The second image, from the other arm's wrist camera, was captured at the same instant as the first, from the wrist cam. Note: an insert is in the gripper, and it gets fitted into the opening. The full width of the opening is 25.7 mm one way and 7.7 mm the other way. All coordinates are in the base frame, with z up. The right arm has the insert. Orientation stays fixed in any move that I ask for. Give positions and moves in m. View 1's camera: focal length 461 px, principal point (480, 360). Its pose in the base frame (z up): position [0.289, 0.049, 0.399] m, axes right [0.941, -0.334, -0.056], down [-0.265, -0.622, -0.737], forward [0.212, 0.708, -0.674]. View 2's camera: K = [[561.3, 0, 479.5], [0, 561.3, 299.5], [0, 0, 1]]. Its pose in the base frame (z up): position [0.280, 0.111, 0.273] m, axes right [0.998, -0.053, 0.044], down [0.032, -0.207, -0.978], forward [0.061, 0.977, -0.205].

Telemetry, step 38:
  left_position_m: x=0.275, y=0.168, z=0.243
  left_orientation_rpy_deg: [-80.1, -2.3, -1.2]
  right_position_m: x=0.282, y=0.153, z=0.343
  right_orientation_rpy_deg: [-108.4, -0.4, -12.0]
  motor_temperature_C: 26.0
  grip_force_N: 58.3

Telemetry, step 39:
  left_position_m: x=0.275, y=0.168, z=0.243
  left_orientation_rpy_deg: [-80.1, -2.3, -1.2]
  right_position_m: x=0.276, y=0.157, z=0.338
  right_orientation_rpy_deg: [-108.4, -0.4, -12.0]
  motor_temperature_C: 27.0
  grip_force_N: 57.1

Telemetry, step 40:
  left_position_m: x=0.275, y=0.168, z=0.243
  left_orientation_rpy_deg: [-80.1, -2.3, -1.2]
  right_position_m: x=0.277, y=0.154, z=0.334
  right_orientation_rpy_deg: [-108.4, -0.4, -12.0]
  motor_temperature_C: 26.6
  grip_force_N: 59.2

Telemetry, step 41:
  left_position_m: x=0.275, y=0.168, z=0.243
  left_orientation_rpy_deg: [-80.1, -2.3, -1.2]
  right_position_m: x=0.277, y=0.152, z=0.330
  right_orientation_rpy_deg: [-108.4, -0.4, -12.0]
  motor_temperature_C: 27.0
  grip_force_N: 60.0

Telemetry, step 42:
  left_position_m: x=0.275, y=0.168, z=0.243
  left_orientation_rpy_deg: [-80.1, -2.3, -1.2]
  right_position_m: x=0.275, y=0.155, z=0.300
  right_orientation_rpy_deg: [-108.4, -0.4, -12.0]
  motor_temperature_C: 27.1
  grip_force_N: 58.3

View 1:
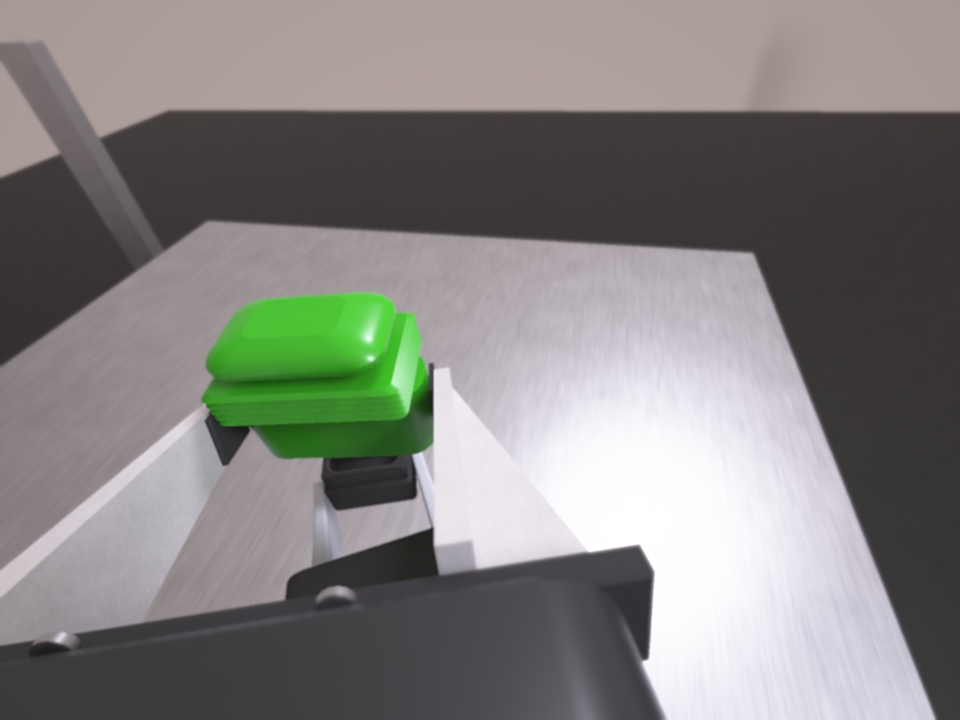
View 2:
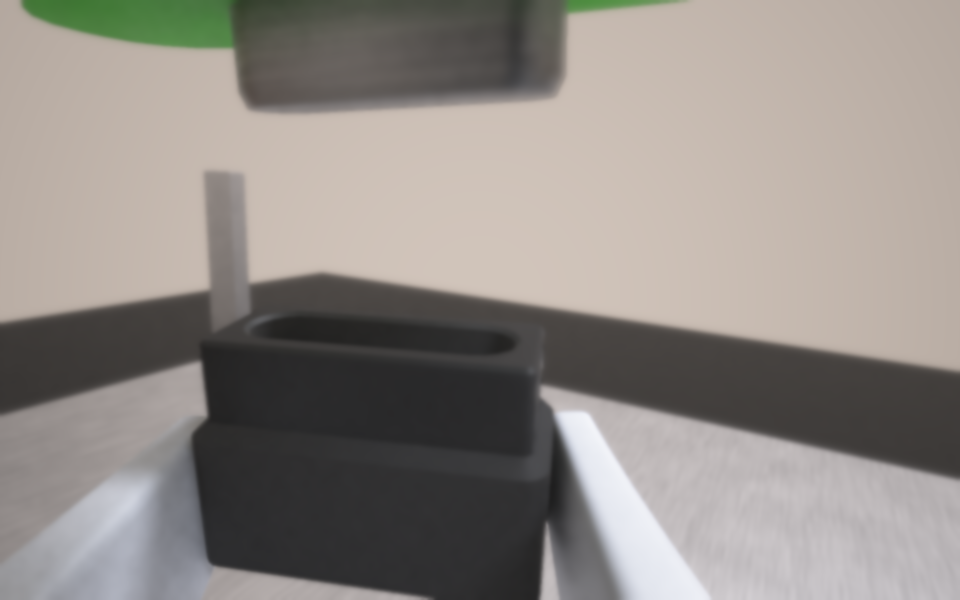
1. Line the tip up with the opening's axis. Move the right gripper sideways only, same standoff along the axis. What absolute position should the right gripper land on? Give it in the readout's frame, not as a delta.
x=0.273, y=0.163, z=0.301
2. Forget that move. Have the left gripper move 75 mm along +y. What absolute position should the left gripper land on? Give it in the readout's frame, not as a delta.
x=0.275, y=0.243, z=0.243
